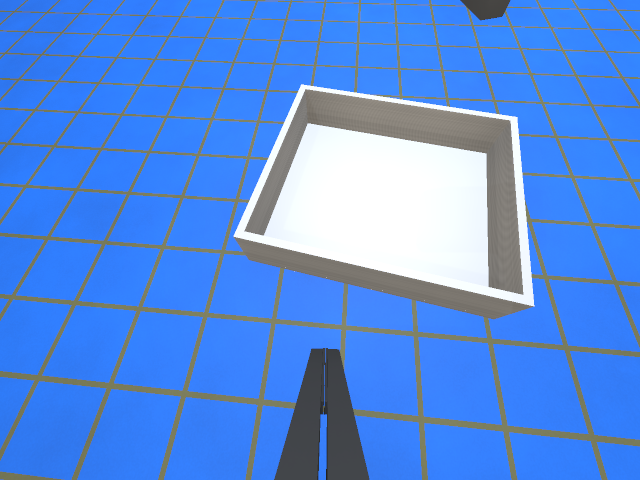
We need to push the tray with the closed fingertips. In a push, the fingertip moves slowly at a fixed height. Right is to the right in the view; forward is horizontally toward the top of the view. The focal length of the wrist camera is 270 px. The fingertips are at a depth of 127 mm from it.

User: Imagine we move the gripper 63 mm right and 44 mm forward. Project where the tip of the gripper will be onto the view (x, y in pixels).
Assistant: [442, 264]

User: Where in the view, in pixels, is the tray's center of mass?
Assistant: [383, 192]

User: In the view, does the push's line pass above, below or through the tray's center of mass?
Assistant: Below it

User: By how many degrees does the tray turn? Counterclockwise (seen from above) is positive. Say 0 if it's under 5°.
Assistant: 16
